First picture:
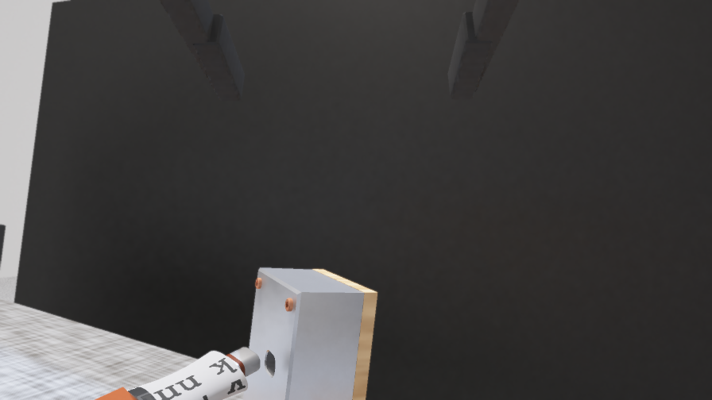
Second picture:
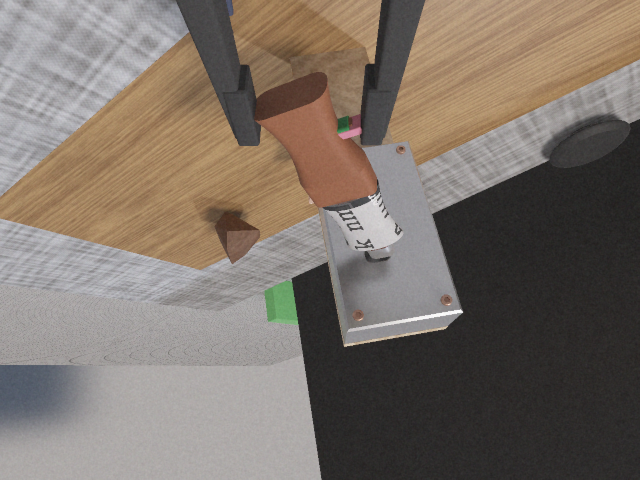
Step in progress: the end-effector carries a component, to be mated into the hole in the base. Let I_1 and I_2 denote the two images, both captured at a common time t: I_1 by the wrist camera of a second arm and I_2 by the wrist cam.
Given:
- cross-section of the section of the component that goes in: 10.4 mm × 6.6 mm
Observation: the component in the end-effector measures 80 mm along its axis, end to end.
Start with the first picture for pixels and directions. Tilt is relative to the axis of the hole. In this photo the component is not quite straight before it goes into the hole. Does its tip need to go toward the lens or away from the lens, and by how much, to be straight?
Toward the lens, 16.2°
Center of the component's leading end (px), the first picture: [251, 358]
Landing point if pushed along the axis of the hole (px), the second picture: [380, 257]
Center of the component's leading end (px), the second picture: [382, 251]
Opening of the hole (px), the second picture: [377, 253]
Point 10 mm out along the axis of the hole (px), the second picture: [380, 243]
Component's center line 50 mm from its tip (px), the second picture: [333, 170]
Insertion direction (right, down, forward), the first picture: [0.87, 0.11, 0.48]
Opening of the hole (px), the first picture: [269, 363]
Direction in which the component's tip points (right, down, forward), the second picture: [0.42, 0.52, 0.74]
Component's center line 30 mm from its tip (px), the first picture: [171, 398]
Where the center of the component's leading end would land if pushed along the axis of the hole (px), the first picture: [269, 357]
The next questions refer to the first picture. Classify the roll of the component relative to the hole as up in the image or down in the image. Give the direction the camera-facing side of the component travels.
Down
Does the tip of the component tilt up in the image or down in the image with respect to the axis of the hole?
Up
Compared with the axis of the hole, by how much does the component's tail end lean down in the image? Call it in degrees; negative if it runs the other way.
20.2
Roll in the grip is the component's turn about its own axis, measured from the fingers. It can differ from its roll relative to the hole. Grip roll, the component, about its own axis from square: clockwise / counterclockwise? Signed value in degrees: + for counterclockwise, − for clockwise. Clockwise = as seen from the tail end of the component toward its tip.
-2.2
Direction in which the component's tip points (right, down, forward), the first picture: [0.64, -0.15, 0.76]
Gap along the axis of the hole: 0.0068 m
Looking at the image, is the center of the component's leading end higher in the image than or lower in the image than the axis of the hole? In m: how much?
Higher, 0.0022 m
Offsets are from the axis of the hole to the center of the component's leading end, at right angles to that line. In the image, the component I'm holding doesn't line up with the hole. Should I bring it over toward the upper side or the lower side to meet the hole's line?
lower
